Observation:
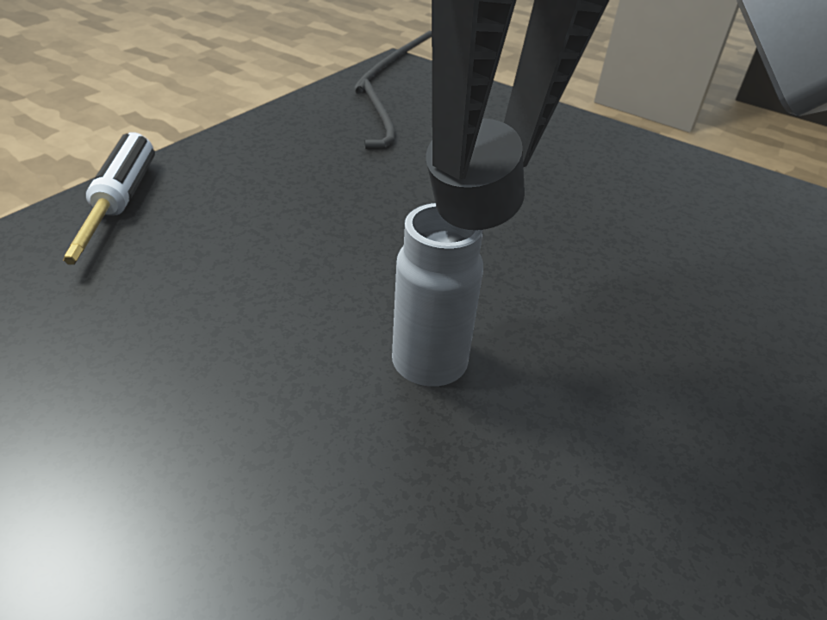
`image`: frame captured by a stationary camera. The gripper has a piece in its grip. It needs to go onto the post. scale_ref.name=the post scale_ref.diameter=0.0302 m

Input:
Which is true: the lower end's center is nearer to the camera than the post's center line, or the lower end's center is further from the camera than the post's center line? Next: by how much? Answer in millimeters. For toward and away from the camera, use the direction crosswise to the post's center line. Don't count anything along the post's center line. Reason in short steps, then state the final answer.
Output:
Lower end at (479, 196), post at (444, 223)
Gap along the axis ≈ 6.0 mm
Pushed straight on, it lands at (477, 209)
Its miss has a component of 18.4 px further from the camera
Scale that way ≈ 1.41 px/mm
Offset = 18.4 / 1.41 = 13.0 mm
=> Further, 13.0 mm
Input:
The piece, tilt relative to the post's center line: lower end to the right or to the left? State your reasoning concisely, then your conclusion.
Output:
Lower end at (479, 196)
20 mm back along its center line: (474, 158)
If it were straight, that would be at (486, 149)
The difference has a component of 10.6 px to the left
At about 2.72 px/mm, that's 10.6 / 2.72 = 3.9 mm
Its upper end leans asin(3.9 / 20) = 11° that way, so its lower end points to the right
=> Right
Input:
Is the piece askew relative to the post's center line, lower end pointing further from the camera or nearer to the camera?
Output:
Further
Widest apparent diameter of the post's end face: 75 px
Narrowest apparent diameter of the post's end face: 42 px
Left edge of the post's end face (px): (407, 219)
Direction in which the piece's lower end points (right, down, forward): [0.18, 0.54, 0.82]
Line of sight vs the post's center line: 56°
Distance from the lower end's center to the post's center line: 17.8 mm
